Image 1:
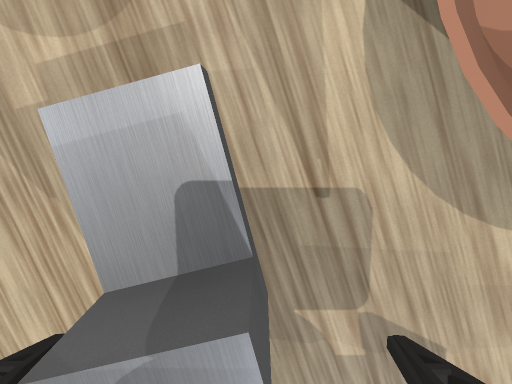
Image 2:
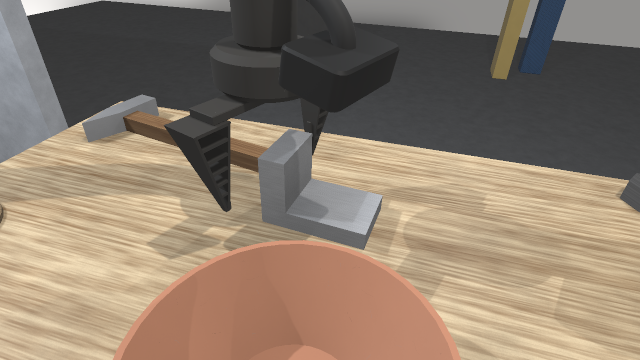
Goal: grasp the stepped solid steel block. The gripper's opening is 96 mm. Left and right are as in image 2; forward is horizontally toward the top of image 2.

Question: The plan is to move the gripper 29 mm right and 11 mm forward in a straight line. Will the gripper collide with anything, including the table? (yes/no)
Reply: no
